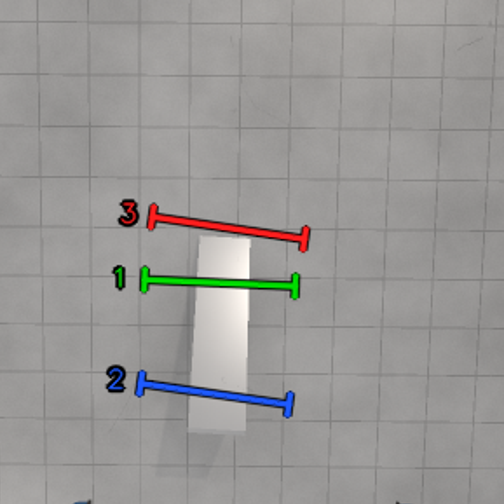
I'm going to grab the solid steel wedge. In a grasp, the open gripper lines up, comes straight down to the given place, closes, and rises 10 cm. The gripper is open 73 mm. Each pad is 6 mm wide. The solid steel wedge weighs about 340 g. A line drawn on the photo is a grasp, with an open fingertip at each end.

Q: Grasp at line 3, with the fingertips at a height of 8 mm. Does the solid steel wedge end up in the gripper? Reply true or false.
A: false
